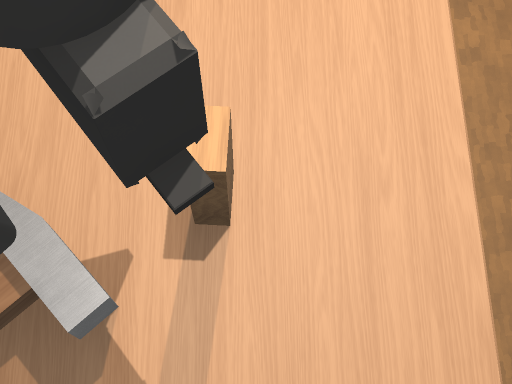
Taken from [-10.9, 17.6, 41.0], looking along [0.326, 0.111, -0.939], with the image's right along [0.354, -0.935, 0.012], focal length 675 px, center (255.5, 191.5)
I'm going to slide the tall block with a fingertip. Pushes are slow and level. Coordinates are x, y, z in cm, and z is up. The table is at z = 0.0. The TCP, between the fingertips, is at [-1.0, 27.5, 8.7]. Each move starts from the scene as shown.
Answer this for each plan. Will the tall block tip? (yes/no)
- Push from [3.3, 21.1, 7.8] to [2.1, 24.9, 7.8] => yes
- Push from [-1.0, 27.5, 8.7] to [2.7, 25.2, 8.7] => yes
